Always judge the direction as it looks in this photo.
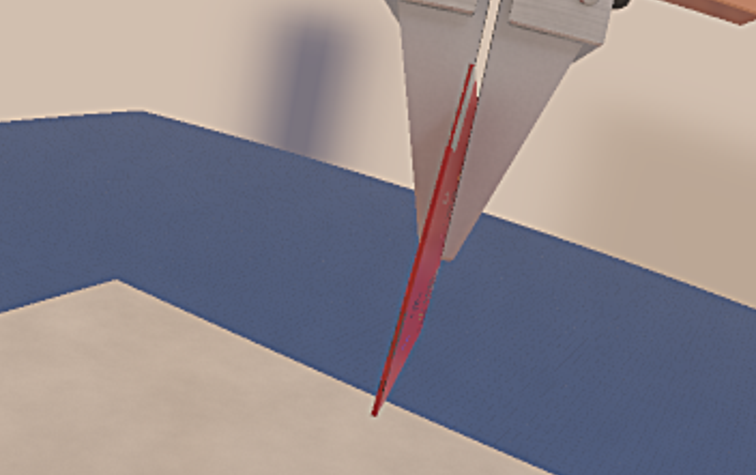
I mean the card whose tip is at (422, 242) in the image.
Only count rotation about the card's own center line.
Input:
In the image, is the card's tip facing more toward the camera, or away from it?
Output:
toward
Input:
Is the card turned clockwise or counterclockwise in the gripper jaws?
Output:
clockwise
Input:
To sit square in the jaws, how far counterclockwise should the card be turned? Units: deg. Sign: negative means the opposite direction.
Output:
2
